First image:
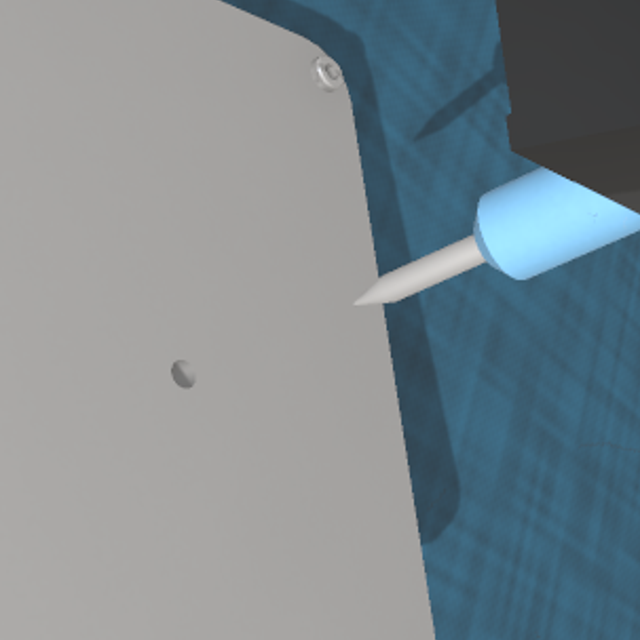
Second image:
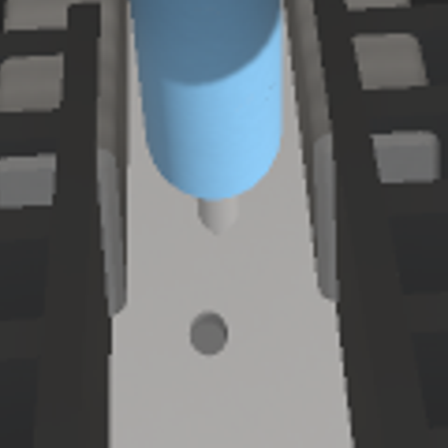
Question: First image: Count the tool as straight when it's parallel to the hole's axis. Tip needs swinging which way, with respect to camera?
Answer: Away from the camera.
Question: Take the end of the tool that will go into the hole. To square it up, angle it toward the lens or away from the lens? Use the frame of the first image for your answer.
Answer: Away from the lens
